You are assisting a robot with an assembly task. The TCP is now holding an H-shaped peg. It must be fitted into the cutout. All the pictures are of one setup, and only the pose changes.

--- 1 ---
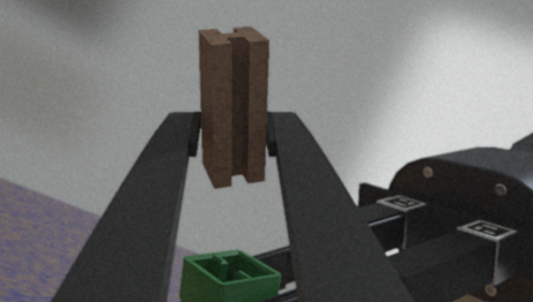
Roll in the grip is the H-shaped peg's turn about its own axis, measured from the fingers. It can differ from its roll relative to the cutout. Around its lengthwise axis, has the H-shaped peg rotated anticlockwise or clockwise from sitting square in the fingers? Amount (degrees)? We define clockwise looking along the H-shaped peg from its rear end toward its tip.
Anticlockwise, 16°

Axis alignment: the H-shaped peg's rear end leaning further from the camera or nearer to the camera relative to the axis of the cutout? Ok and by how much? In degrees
Nearer, 21°

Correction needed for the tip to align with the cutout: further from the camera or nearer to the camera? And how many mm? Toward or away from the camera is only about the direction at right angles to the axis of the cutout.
Nearer, 4 mm
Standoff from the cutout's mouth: 28 mm

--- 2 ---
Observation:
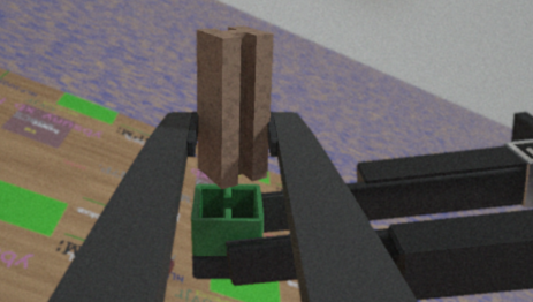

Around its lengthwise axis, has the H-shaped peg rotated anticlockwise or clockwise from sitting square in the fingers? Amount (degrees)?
Anticlockwise, 29°

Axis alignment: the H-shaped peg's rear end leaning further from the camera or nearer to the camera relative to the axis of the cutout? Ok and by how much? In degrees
Further, 3°

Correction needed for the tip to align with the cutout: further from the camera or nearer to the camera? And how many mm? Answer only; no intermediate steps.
Further, 5 mm
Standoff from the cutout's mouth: 13 mm

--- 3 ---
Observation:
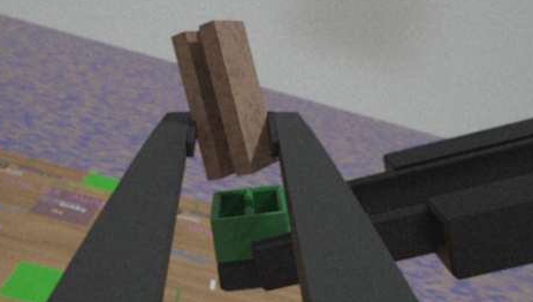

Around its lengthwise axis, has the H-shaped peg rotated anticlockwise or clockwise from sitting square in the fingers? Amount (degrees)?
Clockwise, 33°

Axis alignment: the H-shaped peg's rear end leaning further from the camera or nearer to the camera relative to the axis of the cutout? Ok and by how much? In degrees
Further, 12°

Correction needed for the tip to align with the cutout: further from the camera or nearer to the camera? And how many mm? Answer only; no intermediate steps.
Further, 2 mm
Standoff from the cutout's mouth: 11 mm

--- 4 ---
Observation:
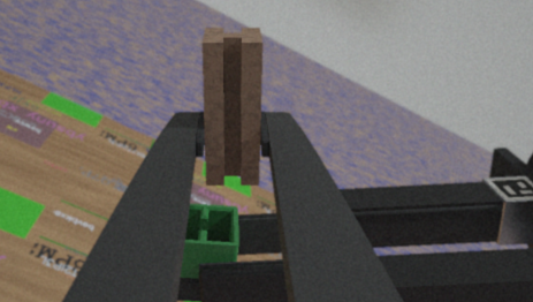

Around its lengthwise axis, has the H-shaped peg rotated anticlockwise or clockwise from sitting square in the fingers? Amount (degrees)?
0°

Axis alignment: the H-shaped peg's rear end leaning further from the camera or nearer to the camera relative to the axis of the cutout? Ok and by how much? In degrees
Nearer, 3°

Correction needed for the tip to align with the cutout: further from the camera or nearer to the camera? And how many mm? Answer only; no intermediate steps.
0 mm
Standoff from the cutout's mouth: 19 mm

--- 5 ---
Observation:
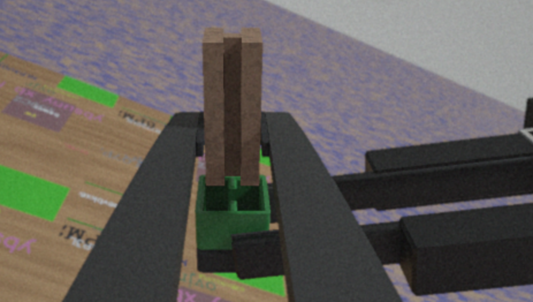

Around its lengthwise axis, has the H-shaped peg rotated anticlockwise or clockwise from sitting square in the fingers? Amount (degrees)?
0°

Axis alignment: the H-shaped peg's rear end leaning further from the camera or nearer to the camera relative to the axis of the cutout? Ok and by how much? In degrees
0°

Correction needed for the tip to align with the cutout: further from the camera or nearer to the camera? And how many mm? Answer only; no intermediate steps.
0 mm
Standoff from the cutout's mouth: 8 mm

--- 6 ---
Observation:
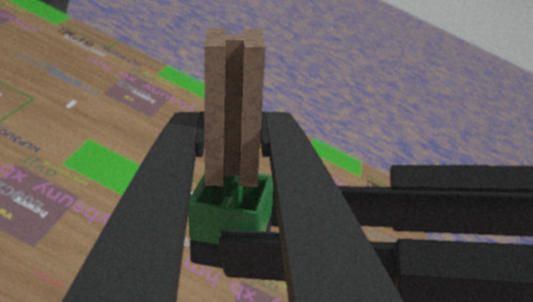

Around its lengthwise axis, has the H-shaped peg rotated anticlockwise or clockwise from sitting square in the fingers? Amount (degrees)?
0°

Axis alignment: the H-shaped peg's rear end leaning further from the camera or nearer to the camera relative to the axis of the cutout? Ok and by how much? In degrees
Nearer, 3°

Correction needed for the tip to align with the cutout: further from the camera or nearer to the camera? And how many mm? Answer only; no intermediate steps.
Nearer, 2 mm
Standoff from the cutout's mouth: 5 mm
